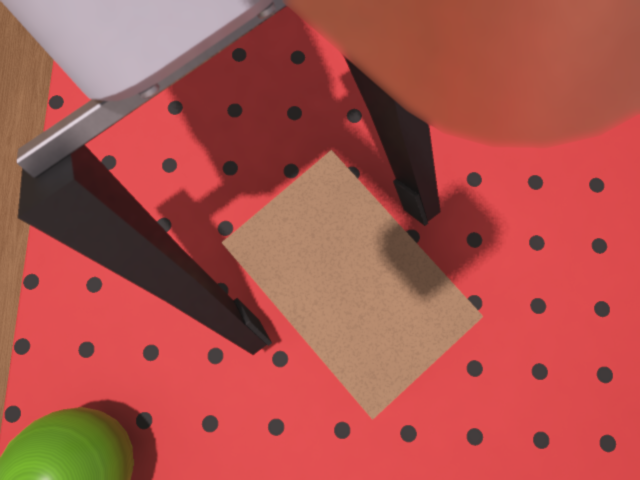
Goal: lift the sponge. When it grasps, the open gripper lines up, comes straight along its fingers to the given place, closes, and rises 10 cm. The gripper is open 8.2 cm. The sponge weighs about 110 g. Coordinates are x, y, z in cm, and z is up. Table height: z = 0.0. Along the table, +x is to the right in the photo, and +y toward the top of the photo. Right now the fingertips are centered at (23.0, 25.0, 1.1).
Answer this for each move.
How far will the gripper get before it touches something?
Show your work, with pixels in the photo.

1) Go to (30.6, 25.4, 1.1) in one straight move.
Path of the gripper's tip: (341, 273) to (514, 264)
Height above the table: 1.1 cm to 1.1 cm
After 1.3 cm, a finger hits the sponge at (269, 296).
Answer: About 1.3 cm
